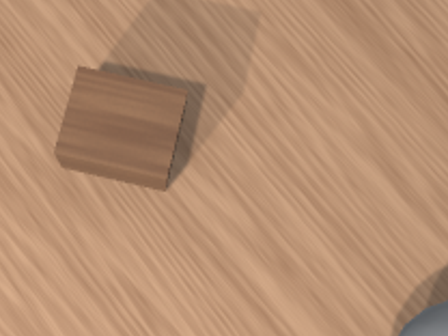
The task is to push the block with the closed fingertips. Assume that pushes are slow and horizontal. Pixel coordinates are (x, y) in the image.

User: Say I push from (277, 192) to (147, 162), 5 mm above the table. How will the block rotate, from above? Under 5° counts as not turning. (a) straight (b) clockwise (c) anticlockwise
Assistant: b
